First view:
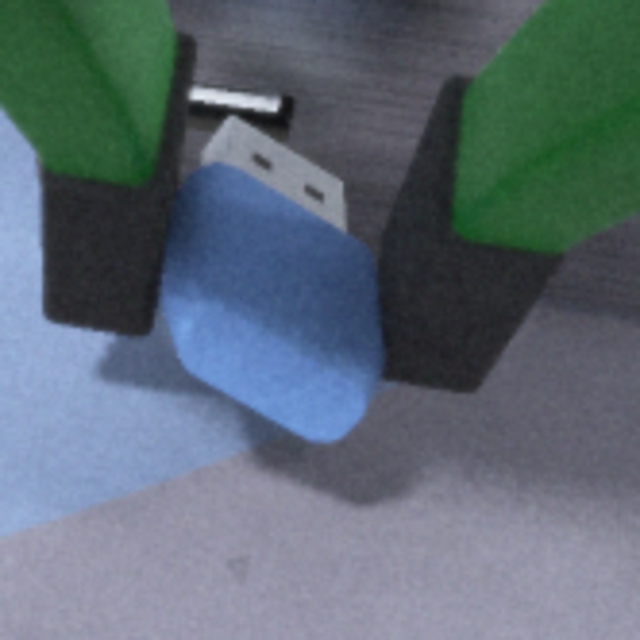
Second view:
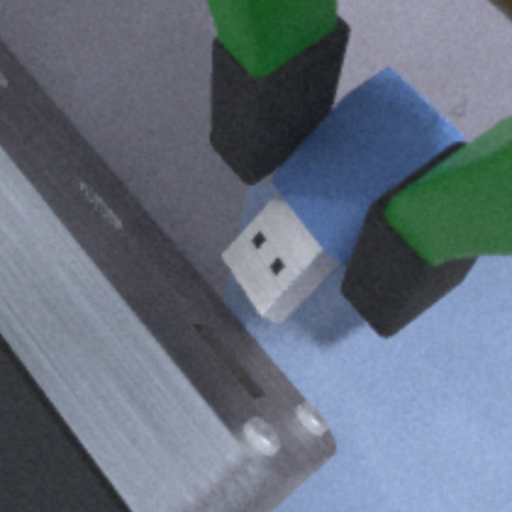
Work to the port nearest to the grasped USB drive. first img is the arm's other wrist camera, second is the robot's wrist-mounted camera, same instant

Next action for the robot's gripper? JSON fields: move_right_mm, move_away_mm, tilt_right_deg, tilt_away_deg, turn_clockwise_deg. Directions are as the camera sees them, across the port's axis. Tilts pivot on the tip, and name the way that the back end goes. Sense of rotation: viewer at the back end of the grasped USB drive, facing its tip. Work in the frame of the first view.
{"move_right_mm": -4.8, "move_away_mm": -0.9, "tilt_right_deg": -2, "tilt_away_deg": 2, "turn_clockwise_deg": -25}
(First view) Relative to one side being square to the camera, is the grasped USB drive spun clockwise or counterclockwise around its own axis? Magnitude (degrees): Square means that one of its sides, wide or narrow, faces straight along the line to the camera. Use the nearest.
clockwise, 35.0°
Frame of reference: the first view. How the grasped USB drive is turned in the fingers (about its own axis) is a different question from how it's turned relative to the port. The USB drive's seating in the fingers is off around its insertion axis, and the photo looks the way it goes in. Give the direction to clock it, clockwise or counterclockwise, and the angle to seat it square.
counterclockwise, 25.2°
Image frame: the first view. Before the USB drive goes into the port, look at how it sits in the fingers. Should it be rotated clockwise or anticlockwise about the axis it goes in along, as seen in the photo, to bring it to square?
It should be rotated anticlockwise.
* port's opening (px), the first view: (224, 110)
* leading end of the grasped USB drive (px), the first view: (273, 166)
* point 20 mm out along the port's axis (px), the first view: (210, 222)
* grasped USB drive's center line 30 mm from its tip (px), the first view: (272, 358)
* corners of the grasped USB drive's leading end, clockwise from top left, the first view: (230, 112), (344, 181), (314, 218), (201, 151)
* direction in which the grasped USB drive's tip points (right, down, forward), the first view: [0.12, -0.53, 0.84]
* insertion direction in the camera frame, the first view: [0.16, -0.55, 0.82]
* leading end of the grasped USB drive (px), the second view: (249, 289)
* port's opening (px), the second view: (229, 360)
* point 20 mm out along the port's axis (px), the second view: (338, 253)
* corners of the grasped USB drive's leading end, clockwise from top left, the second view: (219, 255), (241, 265), (280, 325), (258, 316)
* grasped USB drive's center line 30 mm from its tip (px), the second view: (410, 116)
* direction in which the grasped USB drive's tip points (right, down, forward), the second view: [-0.64, 0.72, 0.27]
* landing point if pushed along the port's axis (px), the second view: (207, 331)
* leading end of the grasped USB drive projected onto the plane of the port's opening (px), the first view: (276, 123)
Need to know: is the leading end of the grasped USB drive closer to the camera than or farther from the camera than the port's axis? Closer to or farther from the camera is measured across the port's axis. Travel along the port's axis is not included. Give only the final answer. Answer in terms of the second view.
farther
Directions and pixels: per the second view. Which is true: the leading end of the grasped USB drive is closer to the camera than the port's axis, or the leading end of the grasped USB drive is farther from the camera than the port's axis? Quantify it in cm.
farther, 0.17 cm
